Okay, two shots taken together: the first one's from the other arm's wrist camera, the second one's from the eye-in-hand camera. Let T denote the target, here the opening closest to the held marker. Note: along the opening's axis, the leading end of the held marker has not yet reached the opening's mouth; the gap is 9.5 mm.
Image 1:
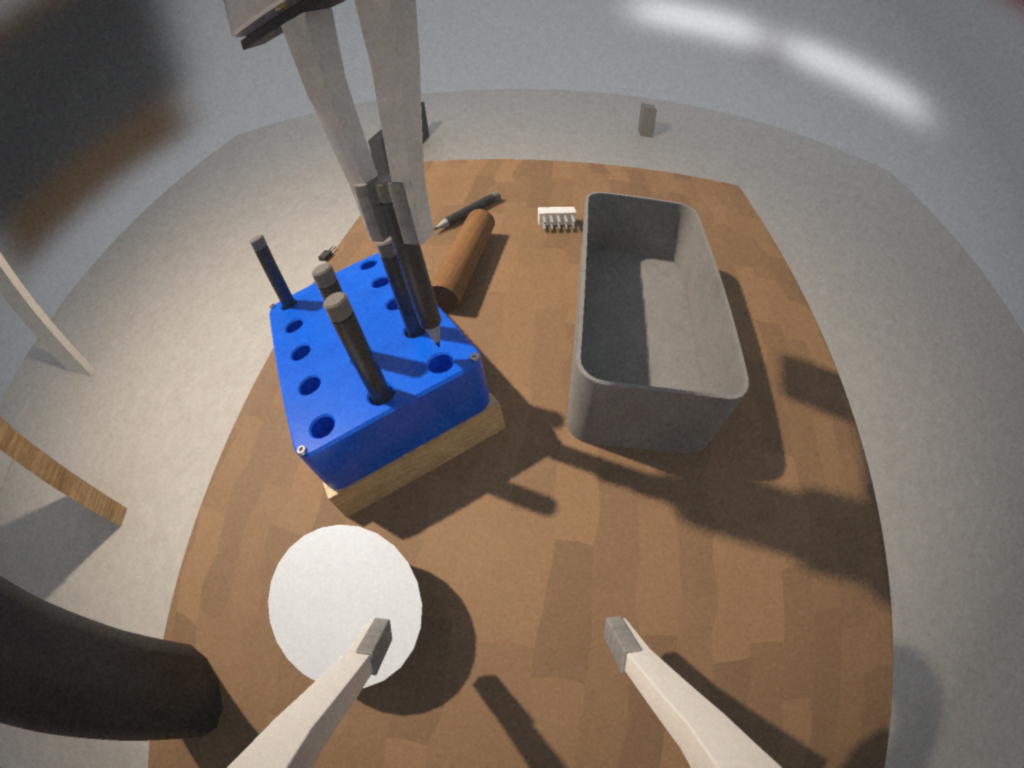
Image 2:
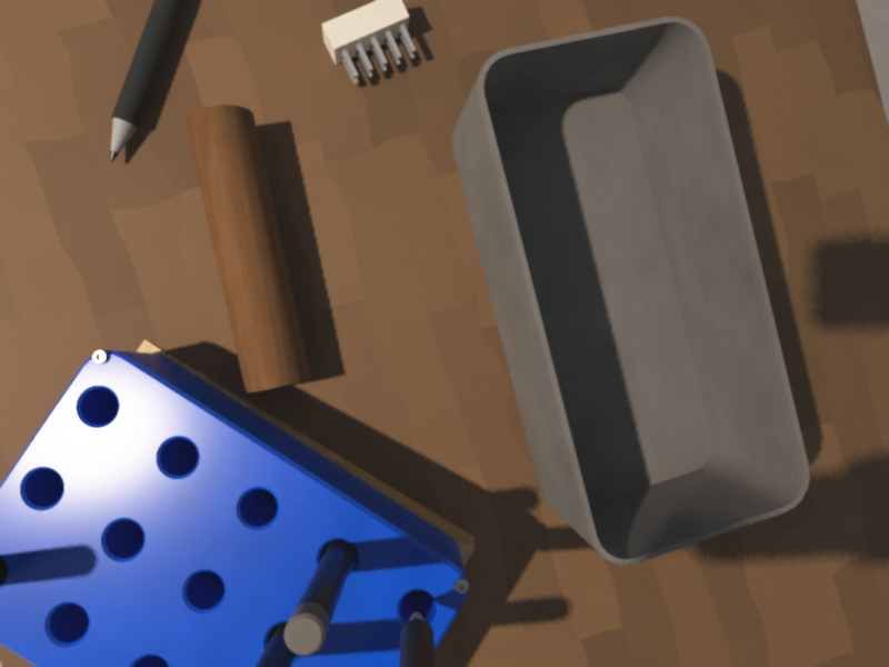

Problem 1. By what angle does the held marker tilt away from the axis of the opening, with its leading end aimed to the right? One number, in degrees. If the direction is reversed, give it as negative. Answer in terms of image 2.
-2
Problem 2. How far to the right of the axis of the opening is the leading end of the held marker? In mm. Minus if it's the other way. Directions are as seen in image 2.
-0.8
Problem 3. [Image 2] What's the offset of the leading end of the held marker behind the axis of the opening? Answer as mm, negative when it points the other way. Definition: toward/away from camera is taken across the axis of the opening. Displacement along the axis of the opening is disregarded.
-3.5
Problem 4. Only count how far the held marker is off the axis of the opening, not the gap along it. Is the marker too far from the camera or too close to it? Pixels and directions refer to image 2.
Too close to the camera, by 3.5 mm.
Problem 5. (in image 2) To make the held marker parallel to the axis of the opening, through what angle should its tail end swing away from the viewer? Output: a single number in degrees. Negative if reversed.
-2
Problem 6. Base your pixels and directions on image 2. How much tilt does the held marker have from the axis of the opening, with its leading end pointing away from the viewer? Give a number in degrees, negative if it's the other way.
-2
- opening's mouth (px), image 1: (440, 362)
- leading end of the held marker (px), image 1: (438, 346)
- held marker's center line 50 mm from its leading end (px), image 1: (416, 276)
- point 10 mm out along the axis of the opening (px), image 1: (436, 350)
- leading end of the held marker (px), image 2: (416, 611)
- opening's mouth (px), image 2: (418, 610)
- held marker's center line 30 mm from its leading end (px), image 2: (417, 650)
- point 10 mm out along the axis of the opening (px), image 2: (418, 620)
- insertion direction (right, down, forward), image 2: [-0.04, 0.06, 1.00]
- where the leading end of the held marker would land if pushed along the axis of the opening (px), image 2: (416, 601)
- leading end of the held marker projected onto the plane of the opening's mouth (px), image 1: (442, 358)
